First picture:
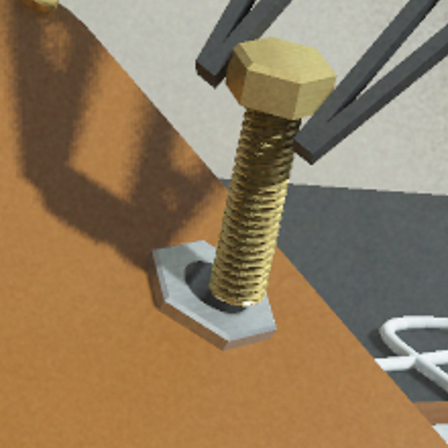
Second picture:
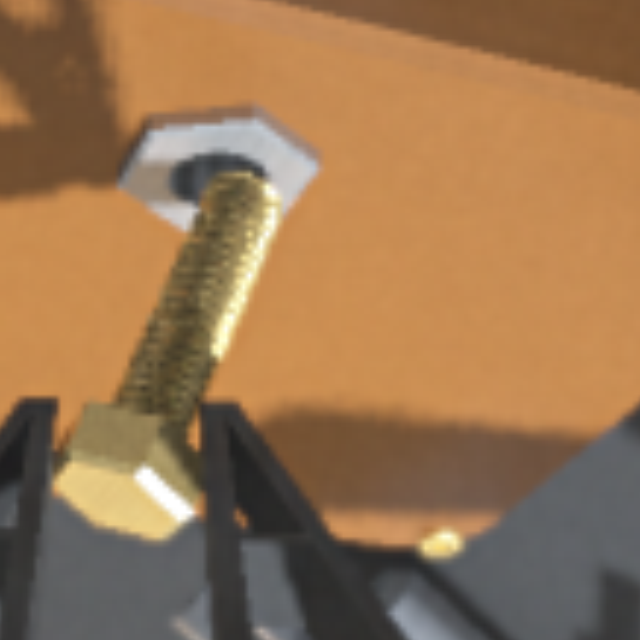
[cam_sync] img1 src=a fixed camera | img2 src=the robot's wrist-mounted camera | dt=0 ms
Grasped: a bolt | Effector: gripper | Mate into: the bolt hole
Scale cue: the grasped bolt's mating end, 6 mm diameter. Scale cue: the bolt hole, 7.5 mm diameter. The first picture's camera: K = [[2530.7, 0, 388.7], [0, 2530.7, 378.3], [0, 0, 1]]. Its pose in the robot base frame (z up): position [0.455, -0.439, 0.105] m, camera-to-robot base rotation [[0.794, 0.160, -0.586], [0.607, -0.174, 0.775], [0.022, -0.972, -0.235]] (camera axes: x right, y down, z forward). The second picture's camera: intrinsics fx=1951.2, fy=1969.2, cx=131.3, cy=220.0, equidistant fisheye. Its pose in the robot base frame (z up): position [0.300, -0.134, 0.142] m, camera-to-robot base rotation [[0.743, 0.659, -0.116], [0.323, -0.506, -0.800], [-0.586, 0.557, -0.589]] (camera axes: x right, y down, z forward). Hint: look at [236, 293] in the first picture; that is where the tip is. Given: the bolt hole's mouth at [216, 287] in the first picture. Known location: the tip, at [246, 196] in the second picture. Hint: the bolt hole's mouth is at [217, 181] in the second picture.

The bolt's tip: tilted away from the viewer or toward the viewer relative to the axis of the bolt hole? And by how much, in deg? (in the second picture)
away, 3 degrees

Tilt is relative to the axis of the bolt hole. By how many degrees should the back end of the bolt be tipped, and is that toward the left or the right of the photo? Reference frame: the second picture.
20°, toward the right.

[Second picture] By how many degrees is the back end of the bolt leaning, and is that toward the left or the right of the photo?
20°, toward the left.
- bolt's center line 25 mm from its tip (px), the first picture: [282, 70]
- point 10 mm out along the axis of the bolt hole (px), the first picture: [261, 218]
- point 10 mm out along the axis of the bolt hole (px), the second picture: [218, 299]
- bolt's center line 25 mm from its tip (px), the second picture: [123, 481]
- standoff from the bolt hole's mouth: 1.1 mm
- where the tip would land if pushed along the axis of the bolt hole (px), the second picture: [246, 183]
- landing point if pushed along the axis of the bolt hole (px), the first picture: [231, 300]

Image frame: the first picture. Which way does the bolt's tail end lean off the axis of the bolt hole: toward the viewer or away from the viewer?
away
